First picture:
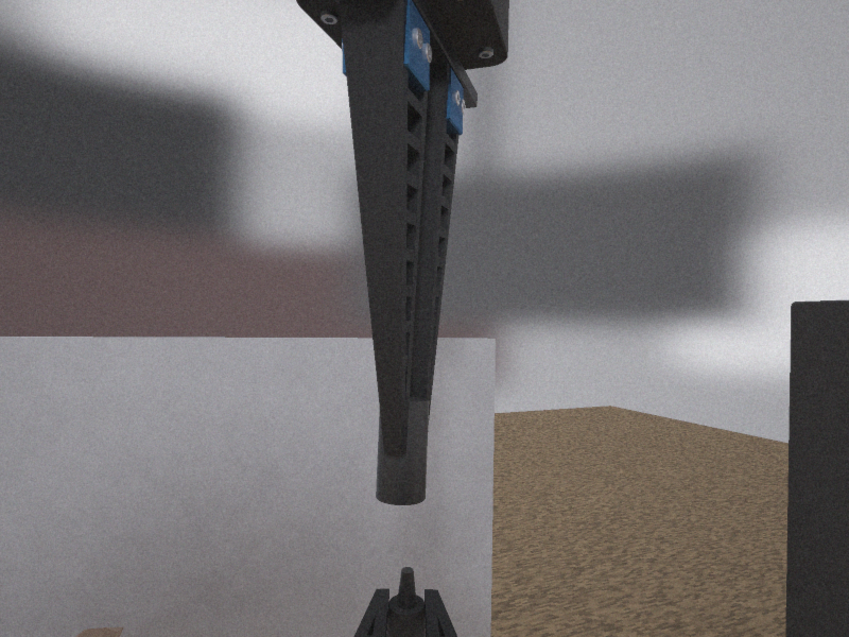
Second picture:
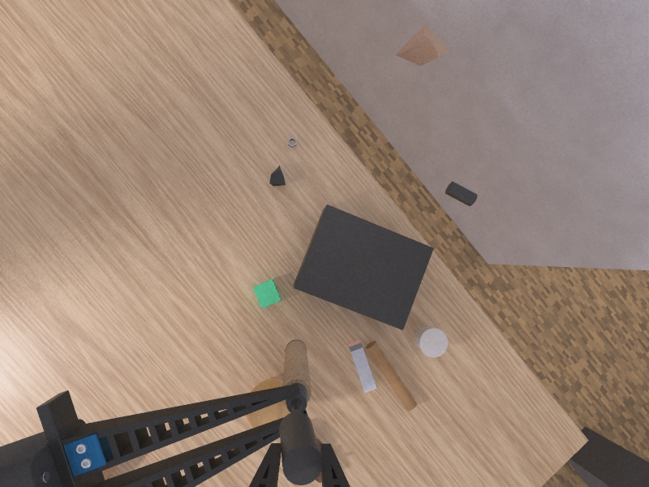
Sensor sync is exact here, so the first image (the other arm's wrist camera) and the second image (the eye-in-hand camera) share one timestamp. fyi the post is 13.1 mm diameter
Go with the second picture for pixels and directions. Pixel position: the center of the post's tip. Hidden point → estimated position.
(296, 412)
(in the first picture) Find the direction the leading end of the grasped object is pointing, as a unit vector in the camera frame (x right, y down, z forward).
[-0.04, 1.00, -0.05]
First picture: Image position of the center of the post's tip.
(407, 570)
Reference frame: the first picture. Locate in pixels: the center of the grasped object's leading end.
(400, 497)
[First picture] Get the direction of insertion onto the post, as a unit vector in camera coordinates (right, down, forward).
[-0.02, 1.00, 0.03]
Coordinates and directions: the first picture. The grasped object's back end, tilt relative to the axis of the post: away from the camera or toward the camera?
away
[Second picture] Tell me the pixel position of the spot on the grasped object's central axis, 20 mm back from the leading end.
(299, 449)
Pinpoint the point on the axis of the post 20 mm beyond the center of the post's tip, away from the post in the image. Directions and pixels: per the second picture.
(297, 430)
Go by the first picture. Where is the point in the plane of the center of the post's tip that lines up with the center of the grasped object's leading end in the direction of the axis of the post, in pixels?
(399, 569)
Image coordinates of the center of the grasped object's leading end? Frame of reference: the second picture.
(295, 428)
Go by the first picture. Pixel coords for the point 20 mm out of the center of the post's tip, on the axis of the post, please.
(408, 509)
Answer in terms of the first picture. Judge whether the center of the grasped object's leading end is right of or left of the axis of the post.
left
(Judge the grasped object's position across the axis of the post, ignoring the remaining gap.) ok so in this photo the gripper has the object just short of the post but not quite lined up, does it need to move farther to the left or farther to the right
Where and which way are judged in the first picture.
farther to the right
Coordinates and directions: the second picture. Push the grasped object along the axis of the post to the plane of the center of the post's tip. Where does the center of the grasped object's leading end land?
(295, 407)
